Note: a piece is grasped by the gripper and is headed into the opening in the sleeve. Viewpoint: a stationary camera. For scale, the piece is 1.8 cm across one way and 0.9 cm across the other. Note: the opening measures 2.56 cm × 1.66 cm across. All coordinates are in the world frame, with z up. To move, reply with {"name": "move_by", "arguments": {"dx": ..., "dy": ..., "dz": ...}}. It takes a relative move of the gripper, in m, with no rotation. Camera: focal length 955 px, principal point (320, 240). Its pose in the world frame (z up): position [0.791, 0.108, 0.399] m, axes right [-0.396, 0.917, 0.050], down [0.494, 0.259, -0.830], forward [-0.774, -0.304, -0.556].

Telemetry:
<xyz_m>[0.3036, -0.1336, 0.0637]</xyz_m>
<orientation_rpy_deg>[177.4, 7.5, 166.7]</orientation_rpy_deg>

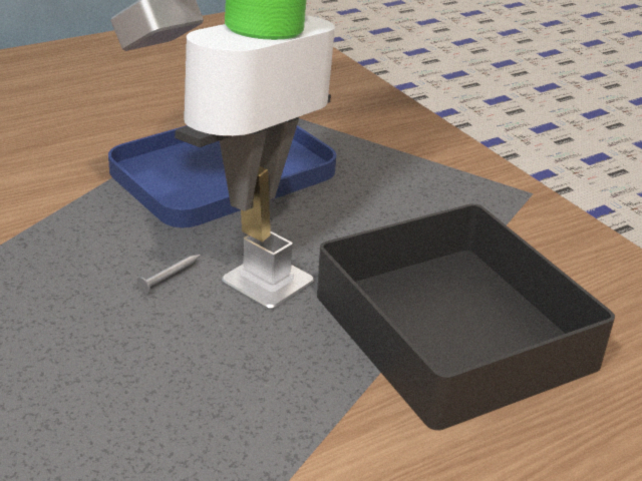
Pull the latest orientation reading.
[177.4, 7.5, 166.7]
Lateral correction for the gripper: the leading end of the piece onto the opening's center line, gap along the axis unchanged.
{"name": "move_by", "arguments": {"dx": 0.0021, "dy": 0.0099, "dz": 0.0000}}
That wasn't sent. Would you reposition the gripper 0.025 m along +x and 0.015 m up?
{"name": "move_by", "arguments": {"dx": 0.0250, "dy": 0.0000, "dz": 0.0150}}
